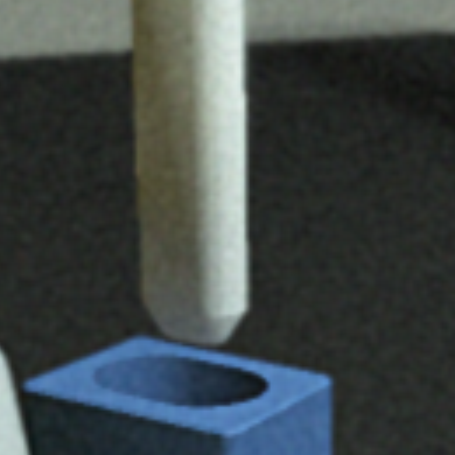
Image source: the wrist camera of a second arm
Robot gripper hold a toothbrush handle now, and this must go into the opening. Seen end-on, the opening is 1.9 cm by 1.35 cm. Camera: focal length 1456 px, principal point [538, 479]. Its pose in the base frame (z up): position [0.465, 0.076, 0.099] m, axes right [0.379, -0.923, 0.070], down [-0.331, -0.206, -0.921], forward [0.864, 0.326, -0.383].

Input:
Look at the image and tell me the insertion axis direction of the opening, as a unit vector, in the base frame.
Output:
[0.00, 0.00, -1.00]
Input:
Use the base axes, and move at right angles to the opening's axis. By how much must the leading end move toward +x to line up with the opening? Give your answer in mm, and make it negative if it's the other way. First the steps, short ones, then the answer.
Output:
Move to the right ≈ -1.6 mm, along [0.58, -0.82, 0.00]
Move further from the camera ≈ -14.7 mm, along [0.82, 0.58, 0.00]
x: -1.6 × 0.58 + -14.7 × 0.82 = -13.0 mm
Answer: -13.0
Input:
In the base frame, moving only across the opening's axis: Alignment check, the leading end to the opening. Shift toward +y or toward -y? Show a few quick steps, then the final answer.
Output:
Move to the right ≈ -1.6 mm, along [0.58, -0.82, 0.00]
Move further from the camera ≈ -14.7 mm, along [0.82, 0.58, 0.00]
y: -1.6 × -0.82 + -14.7 × 0.58 = -7.2 mm
Answer: -y
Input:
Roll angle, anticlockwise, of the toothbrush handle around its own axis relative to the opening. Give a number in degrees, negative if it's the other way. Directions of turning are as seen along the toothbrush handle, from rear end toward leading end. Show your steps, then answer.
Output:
Across its leading end, its midline runs from [168, 331] to [222, 342]
Matched to the opening, that would run from [168, 331] to [222, 342]
So it's rolled about 0°
Answer: 0
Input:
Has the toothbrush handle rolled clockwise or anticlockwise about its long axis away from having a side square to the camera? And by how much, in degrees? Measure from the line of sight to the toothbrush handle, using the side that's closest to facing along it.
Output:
35° clockwise
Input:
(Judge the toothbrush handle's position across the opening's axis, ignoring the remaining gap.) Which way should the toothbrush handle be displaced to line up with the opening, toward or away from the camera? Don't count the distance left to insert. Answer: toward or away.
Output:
toward
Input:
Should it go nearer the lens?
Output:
Yes
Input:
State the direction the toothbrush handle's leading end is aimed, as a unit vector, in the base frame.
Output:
[0.01, 0.00, -1.00]
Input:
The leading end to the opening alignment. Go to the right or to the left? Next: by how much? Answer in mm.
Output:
1.6 mm left
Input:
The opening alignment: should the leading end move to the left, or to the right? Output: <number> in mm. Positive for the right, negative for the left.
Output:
-1.6
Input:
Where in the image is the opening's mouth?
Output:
[181, 380]
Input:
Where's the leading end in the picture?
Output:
[195, 336]
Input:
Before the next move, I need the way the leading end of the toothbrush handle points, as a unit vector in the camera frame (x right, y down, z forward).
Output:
[-0.07, 0.92, 0.39]
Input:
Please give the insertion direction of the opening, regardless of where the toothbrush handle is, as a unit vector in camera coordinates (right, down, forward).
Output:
[-0.07, 0.92, 0.38]
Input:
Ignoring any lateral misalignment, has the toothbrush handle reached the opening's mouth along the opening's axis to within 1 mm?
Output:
Yes
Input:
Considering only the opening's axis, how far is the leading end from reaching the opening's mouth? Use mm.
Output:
0.2 mm
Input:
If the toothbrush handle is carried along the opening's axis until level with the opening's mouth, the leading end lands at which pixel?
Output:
[195, 338]
